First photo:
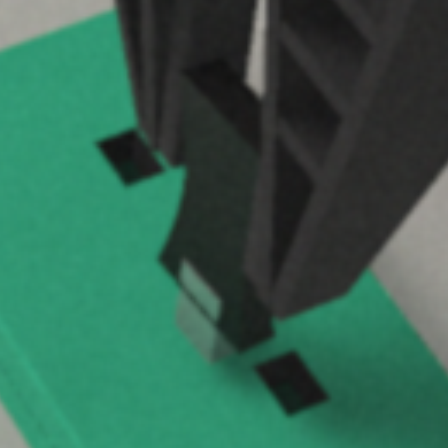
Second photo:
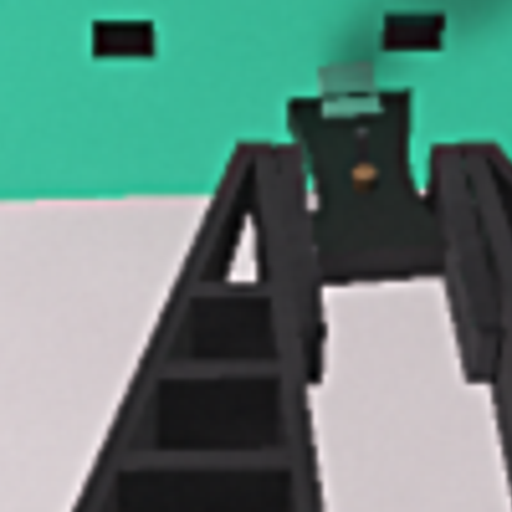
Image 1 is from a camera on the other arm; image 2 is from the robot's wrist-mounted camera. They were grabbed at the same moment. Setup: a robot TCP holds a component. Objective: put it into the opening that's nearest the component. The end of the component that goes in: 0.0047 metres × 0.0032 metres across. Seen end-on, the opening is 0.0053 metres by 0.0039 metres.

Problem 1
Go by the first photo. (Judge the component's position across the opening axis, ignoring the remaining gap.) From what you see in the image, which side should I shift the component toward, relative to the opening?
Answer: The right
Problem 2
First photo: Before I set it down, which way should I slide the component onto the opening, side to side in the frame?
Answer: Right
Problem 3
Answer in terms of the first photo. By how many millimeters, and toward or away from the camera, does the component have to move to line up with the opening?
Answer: 2.0 mm toward the camera.
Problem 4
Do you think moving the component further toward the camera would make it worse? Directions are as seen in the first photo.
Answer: No
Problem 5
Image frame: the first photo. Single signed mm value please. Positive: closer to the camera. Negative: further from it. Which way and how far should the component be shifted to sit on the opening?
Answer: 2.0
